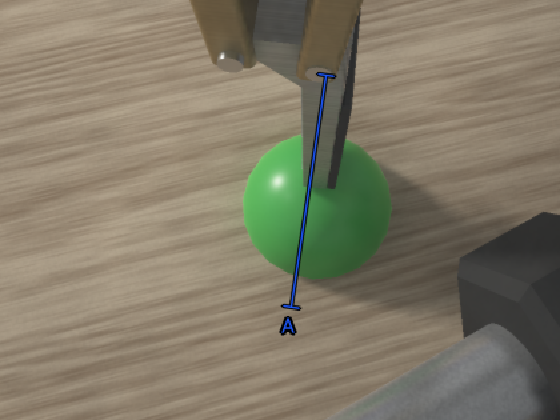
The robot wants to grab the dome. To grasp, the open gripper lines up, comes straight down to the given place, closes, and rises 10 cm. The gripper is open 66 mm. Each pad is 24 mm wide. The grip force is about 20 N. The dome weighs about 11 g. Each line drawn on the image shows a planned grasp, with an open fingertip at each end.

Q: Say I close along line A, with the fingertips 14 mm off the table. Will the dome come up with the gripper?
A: No
